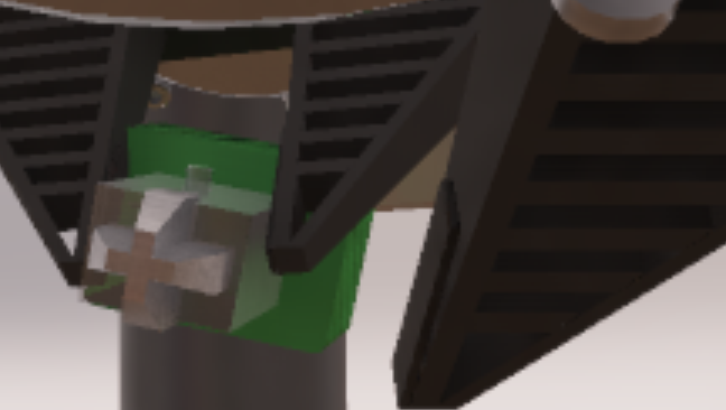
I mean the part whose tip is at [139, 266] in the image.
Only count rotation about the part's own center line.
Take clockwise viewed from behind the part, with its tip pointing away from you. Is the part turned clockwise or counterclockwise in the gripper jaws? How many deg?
counterclockwise, 15 degrees
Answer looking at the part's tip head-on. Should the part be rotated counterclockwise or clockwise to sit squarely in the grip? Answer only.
counterclockwise
